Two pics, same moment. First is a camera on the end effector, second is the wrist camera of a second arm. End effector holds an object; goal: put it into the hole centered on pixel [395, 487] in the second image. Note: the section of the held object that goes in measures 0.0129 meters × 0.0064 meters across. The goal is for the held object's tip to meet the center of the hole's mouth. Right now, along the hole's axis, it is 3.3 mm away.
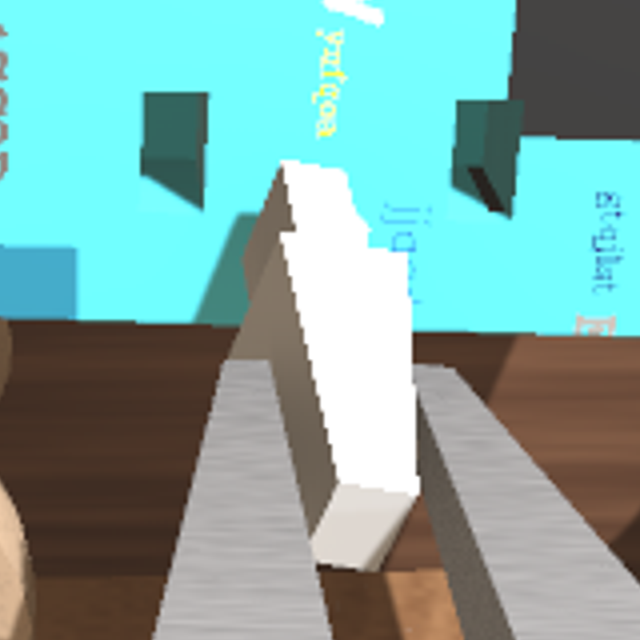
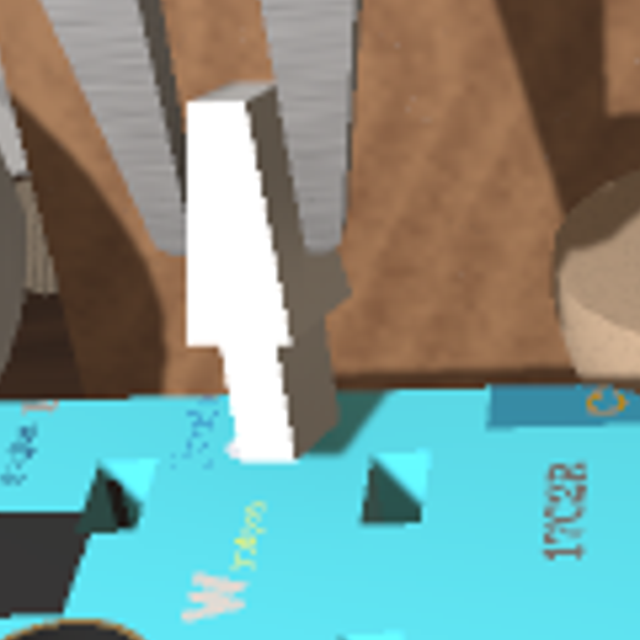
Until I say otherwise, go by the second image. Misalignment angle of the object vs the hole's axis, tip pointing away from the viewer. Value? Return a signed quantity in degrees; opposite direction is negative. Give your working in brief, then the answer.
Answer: If it were straight, the object would be seen about 55° from end-on
It's seen about 71° from end-on
Its back end leans 71 - 55 = 16° away from the viewer, so its tip points toward the viewer
=> -16
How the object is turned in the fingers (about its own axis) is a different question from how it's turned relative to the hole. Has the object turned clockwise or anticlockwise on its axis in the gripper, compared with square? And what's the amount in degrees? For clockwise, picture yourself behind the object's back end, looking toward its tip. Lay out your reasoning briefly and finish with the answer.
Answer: Across its tip, its midline runs from (266, 441) to (317, 441)
Square in the fingers, that would run from (264, 443) to (318, 439)
So it's rolled about 13° clockwise
=> 13° clockwise
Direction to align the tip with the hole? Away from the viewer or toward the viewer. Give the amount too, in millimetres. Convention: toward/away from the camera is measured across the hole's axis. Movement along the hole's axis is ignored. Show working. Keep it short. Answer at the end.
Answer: The second image: tip at (291, 441), hole at (395, 487)
The first image: tip at (291, 212), hole at (173, 153)
Let g be the gap along the axis, d the offset away from the second image's camera, and s the offset to the right in the second image
s ≈ -10.4 mm
In the second image it looks 6.7 mm out along the axis: 0.8 g + 0.6 d + 0.02 s = 6.7
In the first image it looks 7.0 mm out along the axis: 0.39 g + 0.92 d + 0.06 s = 7.0
Solving: g = 3.5 mm, d = 6.8 mm
=> 6.8 mm toward
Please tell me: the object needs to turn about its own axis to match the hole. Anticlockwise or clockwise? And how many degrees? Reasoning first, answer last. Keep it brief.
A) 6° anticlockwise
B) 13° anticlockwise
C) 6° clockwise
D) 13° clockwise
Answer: Across its tip, its midline runs from (266, 441) to (317, 441)
Matched to the hole, that would run from (264, 443) to (318, 439)
So it's rolled about 13° clockwise
=> B
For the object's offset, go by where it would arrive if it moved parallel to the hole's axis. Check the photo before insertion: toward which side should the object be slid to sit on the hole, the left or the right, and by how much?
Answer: The right, 10.4 mm
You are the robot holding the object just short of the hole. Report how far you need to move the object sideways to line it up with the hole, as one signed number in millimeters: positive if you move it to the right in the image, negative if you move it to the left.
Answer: +10.4 mm
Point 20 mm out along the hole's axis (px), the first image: (183, 240)
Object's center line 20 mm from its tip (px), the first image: (322, 359)
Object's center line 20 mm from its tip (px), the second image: (263, 266)
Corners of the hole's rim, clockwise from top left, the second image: (372, 453), (430, 451), (420, 523), (359, 525)
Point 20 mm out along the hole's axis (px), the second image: (373, 334)
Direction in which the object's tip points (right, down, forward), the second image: [0.09, 0.91, 0.40]
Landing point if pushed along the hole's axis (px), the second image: (296, 465)
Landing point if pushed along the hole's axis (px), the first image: (287, 198)
